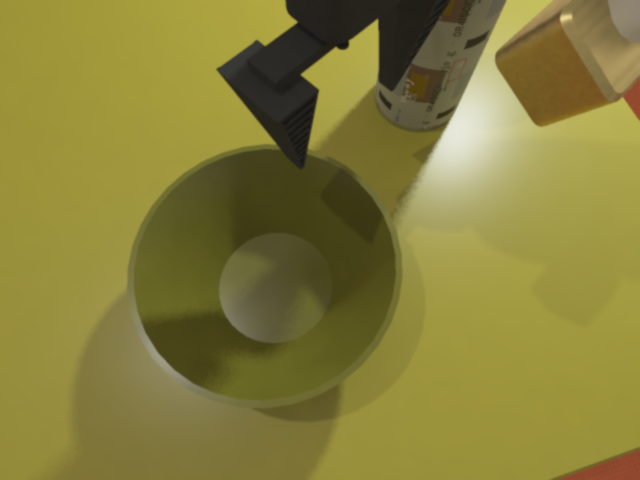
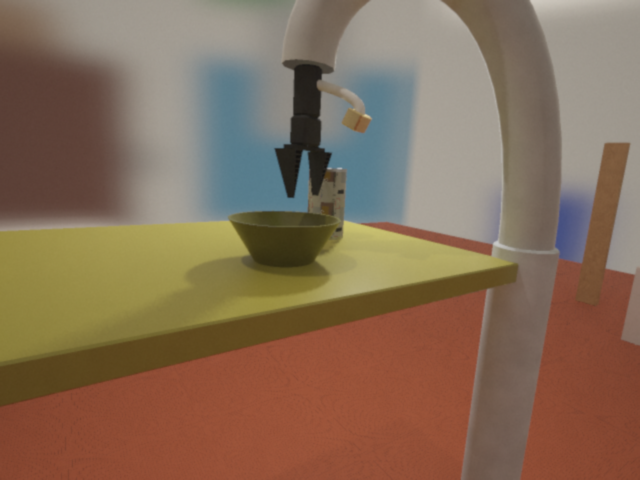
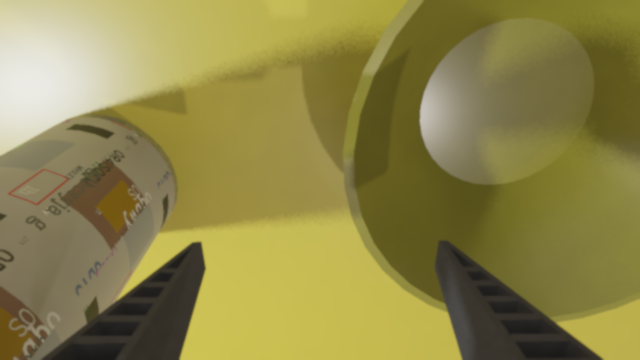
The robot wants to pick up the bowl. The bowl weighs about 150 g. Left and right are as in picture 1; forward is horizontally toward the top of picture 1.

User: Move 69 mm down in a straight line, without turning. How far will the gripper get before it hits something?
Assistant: About 47 mm
